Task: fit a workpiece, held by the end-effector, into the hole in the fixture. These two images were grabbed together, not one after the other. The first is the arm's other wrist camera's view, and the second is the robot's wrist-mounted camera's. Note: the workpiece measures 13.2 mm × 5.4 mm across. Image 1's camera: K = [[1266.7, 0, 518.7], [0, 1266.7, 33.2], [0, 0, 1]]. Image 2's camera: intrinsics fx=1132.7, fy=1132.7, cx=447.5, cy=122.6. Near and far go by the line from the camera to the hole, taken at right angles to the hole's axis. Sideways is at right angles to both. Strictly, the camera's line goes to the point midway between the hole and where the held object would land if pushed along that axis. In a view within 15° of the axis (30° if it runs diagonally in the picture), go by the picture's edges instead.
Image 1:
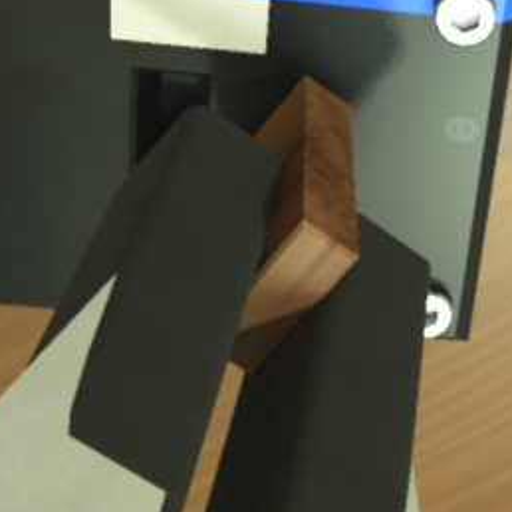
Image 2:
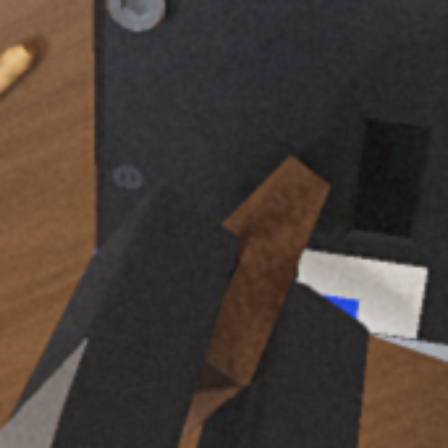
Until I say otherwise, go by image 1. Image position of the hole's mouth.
[168, 140]
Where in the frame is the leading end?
[286, 138]
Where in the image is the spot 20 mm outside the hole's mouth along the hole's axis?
[124, 252]
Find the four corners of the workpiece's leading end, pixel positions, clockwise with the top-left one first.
[305, 73], [349, 104], [267, 201], [222, 172]
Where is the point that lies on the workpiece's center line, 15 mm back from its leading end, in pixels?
[282, 210]
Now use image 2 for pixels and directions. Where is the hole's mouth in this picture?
[387, 183]
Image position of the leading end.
[276, 202]
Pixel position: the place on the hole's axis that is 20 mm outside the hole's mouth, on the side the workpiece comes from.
[364, 295]
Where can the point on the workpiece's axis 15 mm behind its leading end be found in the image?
[234, 292]
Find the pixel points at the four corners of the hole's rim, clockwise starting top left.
[365, 122], [426, 131], [409, 241], [351, 232]
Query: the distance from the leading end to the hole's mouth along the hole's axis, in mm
3
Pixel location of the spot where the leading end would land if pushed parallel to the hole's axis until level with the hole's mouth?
[280, 189]
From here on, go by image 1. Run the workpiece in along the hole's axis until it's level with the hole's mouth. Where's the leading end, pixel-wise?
[288, 125]
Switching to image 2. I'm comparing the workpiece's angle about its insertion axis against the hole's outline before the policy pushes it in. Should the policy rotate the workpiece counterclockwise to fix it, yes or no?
Yes.
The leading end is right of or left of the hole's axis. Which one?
Left
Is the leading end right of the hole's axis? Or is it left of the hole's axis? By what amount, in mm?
11 mm left
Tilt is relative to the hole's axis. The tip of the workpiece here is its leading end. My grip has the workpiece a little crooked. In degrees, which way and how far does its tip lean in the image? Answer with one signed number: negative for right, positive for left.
-4°
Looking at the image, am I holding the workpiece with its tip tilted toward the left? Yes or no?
No
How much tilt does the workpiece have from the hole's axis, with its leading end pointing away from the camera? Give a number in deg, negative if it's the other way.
-5
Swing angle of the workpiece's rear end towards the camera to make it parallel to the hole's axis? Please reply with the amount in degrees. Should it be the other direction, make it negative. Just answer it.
5
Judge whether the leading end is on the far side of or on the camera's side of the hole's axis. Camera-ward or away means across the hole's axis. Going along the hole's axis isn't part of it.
Far side
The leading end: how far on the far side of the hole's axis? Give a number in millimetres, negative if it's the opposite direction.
5
